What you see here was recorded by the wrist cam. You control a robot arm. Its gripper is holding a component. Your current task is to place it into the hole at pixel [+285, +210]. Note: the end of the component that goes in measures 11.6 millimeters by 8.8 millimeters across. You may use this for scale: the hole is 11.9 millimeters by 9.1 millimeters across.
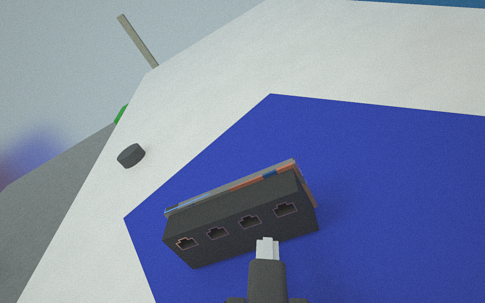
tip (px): (267, 244)
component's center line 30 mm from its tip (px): (267, 293)
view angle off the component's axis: 45°
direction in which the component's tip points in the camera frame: [0.08, -0.44, 0.89]
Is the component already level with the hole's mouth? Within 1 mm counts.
no
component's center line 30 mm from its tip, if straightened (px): (271, 299)
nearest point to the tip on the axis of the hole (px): (289, 236)
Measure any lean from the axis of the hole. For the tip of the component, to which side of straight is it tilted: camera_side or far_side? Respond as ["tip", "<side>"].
["tip", "far_side"]
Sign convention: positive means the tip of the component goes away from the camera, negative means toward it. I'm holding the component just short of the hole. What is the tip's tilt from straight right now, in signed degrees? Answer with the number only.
9
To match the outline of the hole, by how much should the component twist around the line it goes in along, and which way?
Anticlockwise, 28°.
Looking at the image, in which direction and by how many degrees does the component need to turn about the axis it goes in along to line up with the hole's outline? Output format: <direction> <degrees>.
counterclockwise 28
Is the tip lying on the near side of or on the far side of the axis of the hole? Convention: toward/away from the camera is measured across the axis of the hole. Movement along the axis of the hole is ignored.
far side
